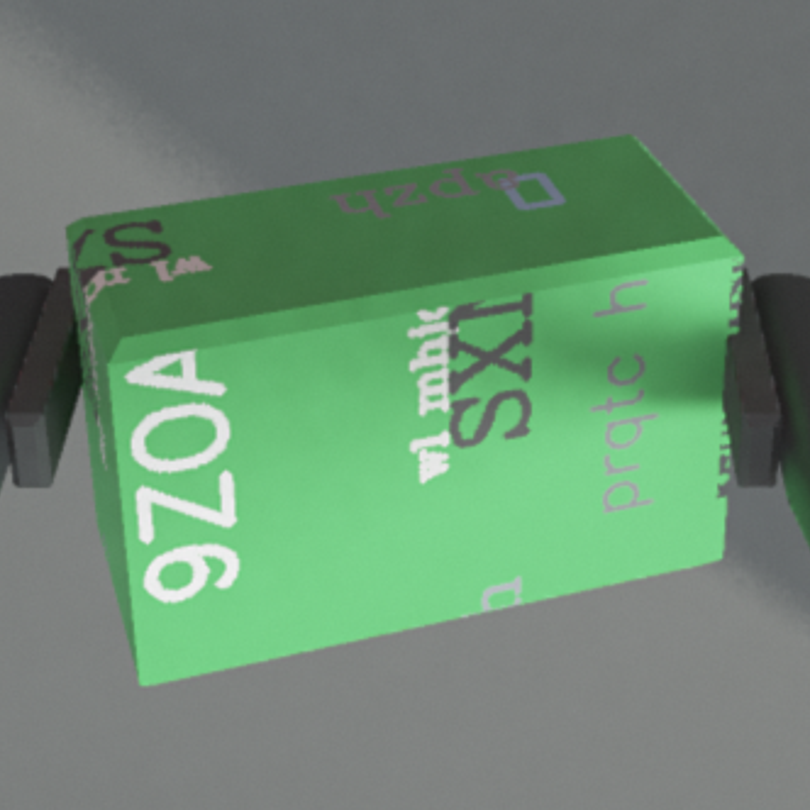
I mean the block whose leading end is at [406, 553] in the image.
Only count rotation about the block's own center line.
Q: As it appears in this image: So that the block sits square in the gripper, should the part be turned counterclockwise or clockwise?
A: Clockwise

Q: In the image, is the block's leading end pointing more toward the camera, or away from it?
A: Away

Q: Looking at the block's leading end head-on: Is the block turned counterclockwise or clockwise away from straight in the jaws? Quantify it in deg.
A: Clockwise, 18 degrees
